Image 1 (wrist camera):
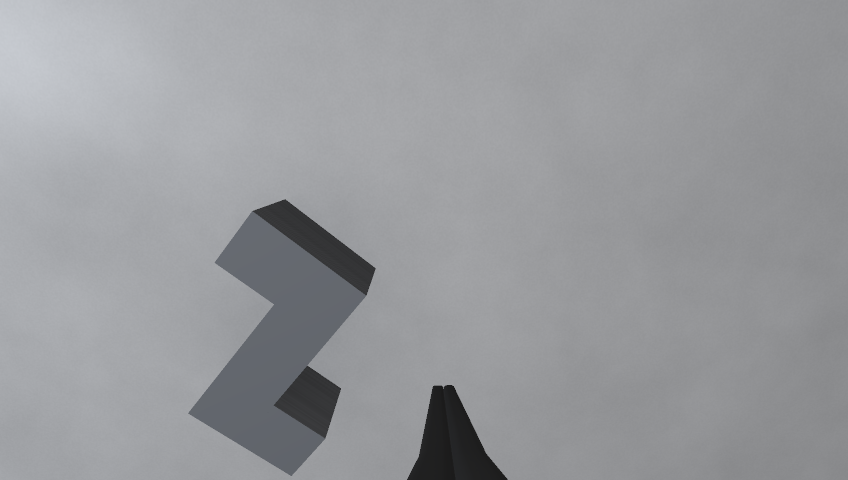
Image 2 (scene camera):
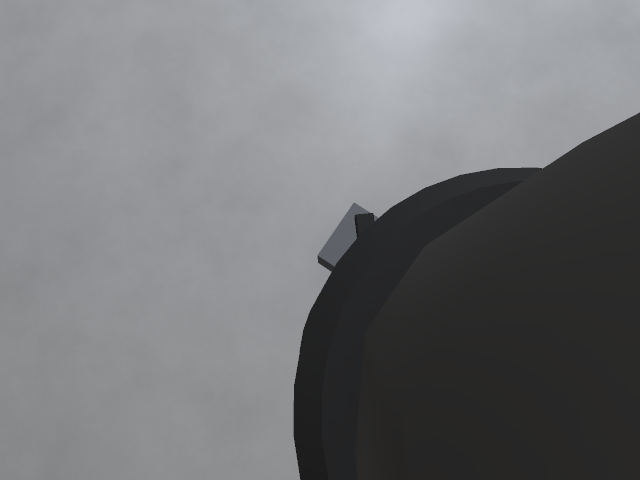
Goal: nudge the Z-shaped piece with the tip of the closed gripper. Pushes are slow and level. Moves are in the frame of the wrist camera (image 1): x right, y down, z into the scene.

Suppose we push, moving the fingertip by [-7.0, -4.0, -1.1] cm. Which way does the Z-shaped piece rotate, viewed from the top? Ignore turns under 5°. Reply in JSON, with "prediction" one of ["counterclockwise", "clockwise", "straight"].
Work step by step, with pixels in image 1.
The push goes from [442, 398] to [238, 295].
In image 1, it goes mostly left.
The center of mass is at [288, 335]. Projected to the push's height, it's at [286, 339].
The push's line passes above the center of mass.
Pushing left, above the center of mass, turns it counterclockwise.
Answer: {"prediction": "counterclockwise"}

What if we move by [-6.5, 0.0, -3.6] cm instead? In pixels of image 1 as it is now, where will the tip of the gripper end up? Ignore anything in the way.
[207, 457]

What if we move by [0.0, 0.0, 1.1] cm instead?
[441, 386]
